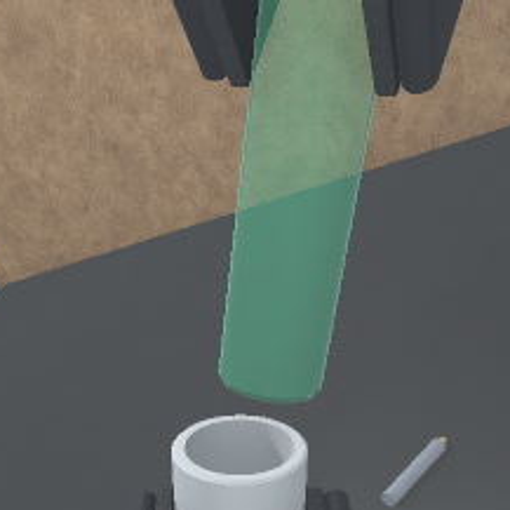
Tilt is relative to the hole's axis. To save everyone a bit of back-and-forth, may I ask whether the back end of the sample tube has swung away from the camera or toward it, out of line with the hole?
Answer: Away
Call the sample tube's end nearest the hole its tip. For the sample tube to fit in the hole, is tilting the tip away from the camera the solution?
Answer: Yes
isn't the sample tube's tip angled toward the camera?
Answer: yes
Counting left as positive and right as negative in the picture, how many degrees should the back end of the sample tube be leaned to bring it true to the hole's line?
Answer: 7°
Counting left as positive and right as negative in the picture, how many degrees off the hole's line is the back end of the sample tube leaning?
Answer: -7°
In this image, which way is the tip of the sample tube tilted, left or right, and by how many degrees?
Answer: Left, 7 degrees
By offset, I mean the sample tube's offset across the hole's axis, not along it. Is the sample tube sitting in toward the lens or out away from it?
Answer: out
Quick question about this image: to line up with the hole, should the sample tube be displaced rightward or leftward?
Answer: It should be displaced leftward.
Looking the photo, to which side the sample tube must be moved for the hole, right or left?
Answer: Left
